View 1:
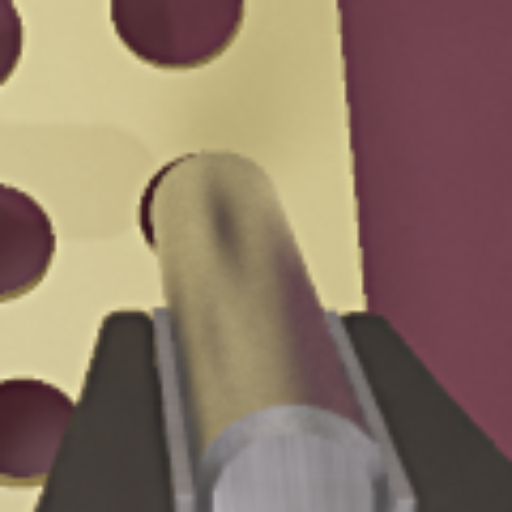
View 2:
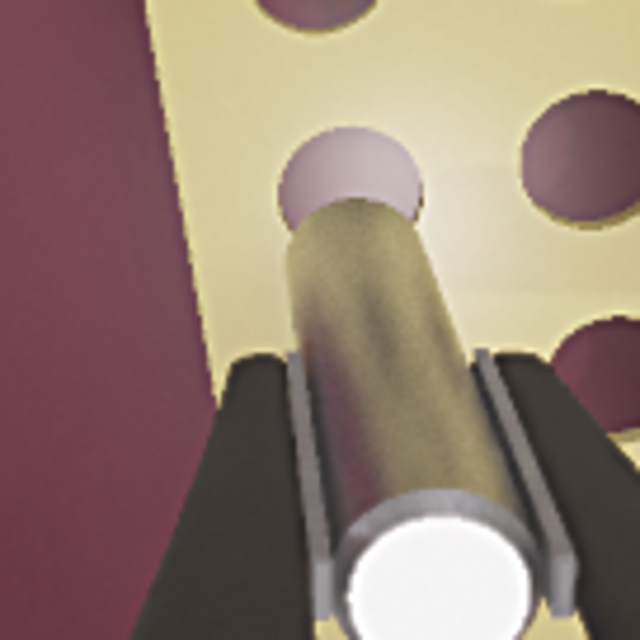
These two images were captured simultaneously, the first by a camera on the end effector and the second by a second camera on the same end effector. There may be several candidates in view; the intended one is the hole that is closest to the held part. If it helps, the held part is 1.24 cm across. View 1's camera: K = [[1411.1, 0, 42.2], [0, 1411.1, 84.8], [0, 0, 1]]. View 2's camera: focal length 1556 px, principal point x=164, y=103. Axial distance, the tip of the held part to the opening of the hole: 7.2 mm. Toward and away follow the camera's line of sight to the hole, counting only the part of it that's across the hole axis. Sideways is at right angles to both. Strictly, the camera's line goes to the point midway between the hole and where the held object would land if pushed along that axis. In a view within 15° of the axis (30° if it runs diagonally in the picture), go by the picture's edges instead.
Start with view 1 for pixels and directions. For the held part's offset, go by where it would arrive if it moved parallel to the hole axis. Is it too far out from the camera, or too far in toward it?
Too far in toward the camera, 3.2 mm.

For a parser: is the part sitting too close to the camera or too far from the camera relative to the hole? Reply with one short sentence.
It is too close to the camera.

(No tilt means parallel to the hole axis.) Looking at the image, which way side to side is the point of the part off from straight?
Right

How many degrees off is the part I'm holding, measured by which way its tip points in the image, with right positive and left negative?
2°

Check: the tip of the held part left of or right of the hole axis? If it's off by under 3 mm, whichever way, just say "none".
none

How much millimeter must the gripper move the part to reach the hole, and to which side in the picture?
1.3 mm to the left
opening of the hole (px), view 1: x=203, y=213
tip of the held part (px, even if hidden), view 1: x=214, y=207
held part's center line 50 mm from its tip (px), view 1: x=289, y=490
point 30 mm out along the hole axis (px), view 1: x=249, y=345
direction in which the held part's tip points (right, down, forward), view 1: [0.02, -0.28, 0.96]
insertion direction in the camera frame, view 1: [-0.02, -0.27, 0.96]
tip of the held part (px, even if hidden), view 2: x=353, y=259
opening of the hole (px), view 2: x=350, y=195
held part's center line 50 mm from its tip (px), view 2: x=435, y=581
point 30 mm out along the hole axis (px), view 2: x=372, y=330
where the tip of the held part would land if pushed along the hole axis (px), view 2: x=349, y=230
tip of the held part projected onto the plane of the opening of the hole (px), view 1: x=205, y=182

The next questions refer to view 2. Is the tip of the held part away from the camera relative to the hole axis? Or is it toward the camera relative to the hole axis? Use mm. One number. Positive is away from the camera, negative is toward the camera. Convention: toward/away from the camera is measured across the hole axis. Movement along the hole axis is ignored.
+3.4

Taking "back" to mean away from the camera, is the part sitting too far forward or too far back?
too far back
